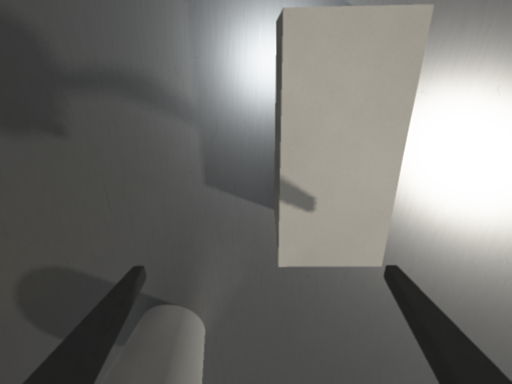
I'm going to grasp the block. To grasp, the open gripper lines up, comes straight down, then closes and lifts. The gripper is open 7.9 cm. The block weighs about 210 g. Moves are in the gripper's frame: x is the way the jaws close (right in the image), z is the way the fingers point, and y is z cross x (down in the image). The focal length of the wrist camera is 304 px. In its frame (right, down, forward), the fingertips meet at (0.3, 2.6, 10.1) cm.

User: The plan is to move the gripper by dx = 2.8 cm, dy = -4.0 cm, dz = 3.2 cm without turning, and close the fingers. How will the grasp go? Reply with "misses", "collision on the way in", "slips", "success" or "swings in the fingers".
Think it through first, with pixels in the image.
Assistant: Open fingertips: (230, 130) and (447, 127)
Their height above the table: 4.9 cm
Way in: clear.
The fingers overlap it by 0.3 cm from their tips.
Width at the pads: 4.5 cm
Once gripped, the pads press on it head-on.
Weight: about 210 g
Center of mass: (327, 141), 1.1 cm horizontally from the middle of where it's gripped
The pads can hold that.
Answer: success

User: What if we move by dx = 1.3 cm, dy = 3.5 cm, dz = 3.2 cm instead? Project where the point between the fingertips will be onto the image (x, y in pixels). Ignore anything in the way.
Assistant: (292, 285)

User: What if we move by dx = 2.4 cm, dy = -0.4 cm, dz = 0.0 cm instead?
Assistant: (338, 260)

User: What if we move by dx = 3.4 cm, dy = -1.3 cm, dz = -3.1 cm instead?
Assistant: (416, 317)

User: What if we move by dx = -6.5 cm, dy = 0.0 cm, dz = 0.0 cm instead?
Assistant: (69, 271)
